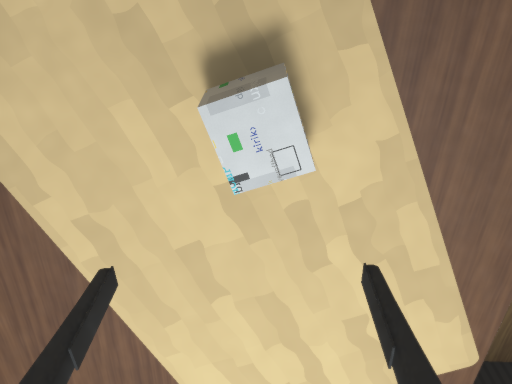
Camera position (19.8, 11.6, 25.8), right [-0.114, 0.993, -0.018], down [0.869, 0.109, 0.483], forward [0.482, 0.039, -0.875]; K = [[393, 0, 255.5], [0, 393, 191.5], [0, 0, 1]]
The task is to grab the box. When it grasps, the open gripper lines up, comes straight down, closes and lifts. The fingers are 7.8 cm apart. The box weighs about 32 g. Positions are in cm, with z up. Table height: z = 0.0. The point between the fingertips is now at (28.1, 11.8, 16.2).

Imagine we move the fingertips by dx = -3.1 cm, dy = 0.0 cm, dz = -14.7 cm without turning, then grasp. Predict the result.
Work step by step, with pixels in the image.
Open fingertips: (192, 74) and (320, 70)
Their height above the table: 1.5 cm
Way in: clear.
The fingers overlap it by 2.5 cm from their tips.
They meet a corner or a slope.
That's too steep for friction to hold.
Answer: It slips out as the fingers close.

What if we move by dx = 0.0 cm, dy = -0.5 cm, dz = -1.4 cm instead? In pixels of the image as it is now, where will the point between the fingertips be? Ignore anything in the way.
(226, 246)
